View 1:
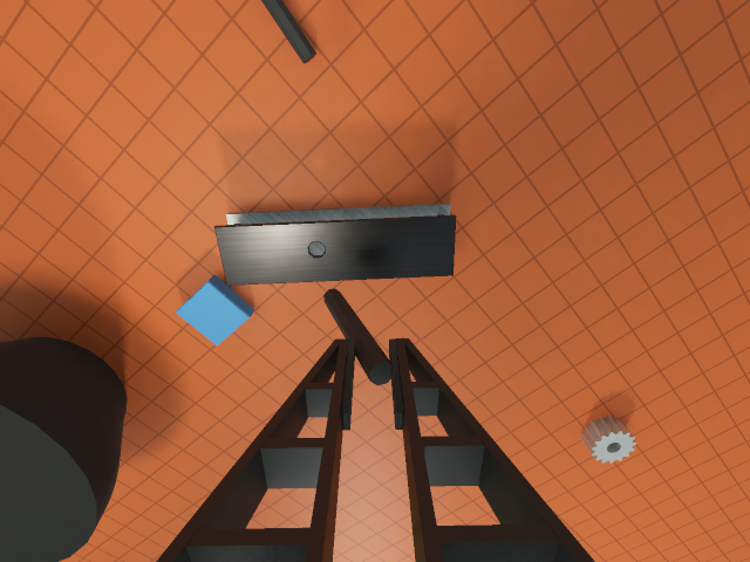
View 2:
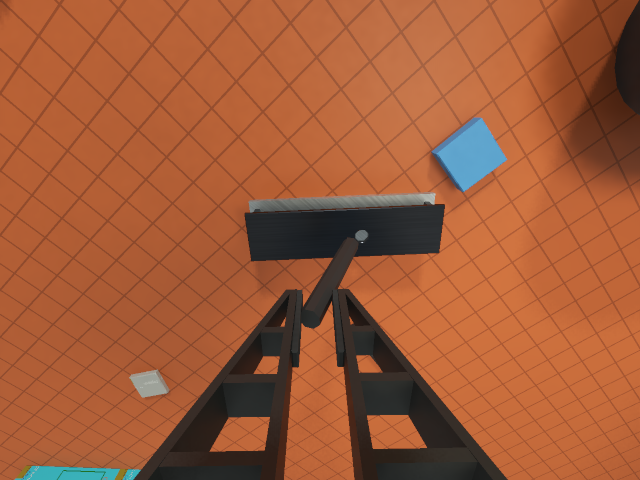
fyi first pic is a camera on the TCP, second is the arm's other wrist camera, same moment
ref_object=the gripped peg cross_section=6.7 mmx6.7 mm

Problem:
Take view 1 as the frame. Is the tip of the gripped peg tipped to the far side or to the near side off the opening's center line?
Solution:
Far side
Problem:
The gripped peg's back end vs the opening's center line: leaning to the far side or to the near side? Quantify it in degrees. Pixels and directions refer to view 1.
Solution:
Near side, 9 degrees
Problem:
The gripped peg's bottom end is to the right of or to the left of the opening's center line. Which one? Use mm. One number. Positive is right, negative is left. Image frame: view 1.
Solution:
12.0
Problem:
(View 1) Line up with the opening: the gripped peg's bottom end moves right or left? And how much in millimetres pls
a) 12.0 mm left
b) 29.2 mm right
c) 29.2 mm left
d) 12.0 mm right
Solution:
a
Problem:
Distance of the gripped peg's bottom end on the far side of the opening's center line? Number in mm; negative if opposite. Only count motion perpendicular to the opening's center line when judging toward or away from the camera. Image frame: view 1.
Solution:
5.3
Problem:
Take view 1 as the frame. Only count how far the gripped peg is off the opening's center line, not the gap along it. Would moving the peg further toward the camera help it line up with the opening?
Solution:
Yes
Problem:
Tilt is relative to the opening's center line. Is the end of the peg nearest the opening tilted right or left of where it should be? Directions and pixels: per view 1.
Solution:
left
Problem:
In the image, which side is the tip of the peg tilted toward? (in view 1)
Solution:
Left
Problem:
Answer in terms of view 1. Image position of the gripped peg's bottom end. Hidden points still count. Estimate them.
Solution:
(332, 297)
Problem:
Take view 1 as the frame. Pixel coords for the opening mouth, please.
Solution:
(316, 249)
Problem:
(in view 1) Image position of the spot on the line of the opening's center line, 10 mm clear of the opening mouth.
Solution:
(313, 257)
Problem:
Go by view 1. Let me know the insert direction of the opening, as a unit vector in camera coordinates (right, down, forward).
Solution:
[-0.01, -0.40, 0.92]
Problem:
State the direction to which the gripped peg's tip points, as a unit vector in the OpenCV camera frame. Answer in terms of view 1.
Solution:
[-0.35, -0.34, 0.88]
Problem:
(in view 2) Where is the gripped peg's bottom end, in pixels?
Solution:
(350, 244)
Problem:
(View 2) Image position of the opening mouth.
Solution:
(361, 236)
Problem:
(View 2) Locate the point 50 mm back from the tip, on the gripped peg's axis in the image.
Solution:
(312, 313)
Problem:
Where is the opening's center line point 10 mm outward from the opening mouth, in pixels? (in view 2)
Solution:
(364, 243)
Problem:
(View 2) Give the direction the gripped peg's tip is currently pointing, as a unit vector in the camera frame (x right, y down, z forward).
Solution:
[0.32, -0.41, 0.85]
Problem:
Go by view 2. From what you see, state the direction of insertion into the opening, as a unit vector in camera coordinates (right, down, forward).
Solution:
[-0.01, -0.40, 0.92]
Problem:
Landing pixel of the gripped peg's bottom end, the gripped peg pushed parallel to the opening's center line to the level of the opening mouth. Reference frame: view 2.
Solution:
(345, 221)
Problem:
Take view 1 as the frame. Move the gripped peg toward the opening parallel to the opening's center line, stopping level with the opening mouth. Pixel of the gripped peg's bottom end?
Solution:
(338, 268)
